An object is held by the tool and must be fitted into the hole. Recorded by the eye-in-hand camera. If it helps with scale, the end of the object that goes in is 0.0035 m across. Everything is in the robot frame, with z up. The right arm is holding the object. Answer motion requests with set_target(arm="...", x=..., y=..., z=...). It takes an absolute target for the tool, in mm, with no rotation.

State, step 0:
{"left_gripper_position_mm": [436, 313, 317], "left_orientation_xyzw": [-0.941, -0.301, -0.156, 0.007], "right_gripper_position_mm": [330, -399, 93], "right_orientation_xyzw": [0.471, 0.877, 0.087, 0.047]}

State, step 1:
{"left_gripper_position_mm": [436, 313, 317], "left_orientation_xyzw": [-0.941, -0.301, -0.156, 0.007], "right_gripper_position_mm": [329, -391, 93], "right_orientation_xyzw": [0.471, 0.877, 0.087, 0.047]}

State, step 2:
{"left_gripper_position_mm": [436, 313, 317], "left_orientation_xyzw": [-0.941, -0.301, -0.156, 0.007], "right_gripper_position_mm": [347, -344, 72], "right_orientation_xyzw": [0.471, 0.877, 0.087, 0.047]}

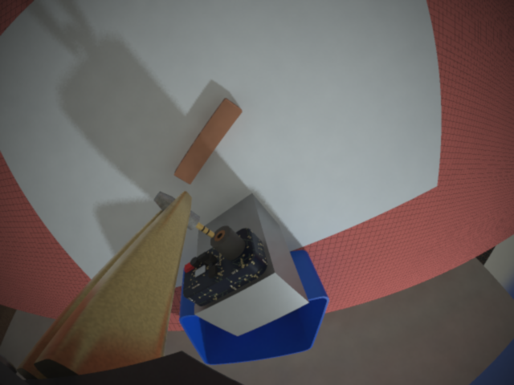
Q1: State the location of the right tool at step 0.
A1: [330, -399, 93]

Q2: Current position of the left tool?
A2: [436, 313, 317]
